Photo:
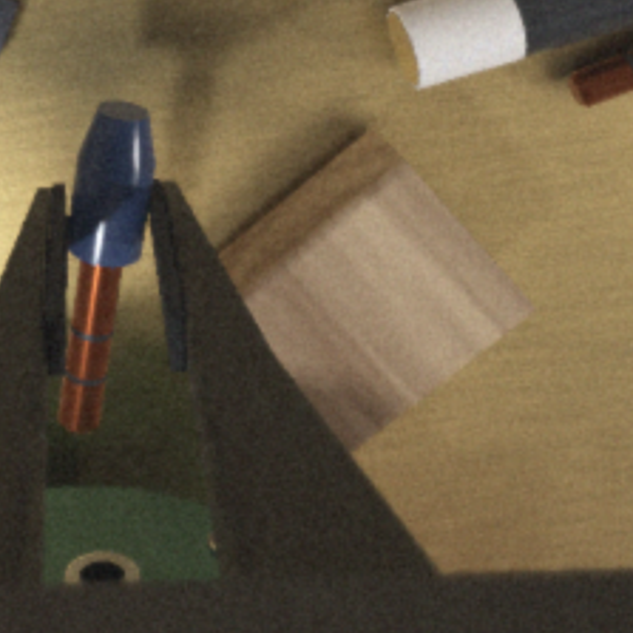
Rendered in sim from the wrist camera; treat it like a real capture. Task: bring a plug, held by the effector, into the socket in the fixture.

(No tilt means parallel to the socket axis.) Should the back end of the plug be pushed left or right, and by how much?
Left, 11°

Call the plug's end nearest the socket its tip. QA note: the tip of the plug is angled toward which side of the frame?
Left

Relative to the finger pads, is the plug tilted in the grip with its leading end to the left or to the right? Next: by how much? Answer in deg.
left, 11°

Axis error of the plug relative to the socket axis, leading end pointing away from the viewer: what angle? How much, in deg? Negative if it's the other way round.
9

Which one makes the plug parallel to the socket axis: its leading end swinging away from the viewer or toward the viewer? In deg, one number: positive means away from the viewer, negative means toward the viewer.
-9

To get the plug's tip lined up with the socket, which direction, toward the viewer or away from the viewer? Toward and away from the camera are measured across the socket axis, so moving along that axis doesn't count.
toward

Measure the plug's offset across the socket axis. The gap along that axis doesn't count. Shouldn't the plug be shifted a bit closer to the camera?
Yes

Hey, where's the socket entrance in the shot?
(102, 574)

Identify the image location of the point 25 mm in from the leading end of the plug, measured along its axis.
(99, 278)

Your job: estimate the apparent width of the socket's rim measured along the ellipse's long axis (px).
46 px

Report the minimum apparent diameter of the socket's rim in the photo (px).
29 px

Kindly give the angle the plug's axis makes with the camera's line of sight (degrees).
54°

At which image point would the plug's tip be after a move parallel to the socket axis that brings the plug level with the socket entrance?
(87, 565)

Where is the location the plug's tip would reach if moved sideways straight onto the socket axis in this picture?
(92, 432)

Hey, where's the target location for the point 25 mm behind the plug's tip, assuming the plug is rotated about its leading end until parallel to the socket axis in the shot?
(66, 266)
